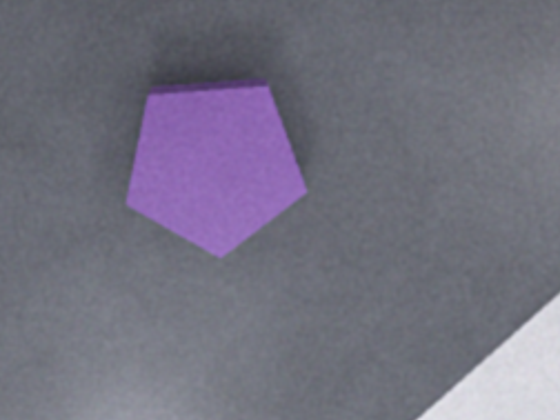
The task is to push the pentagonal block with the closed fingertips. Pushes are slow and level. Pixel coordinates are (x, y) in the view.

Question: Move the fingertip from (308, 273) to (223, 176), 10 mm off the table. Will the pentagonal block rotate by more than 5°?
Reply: No
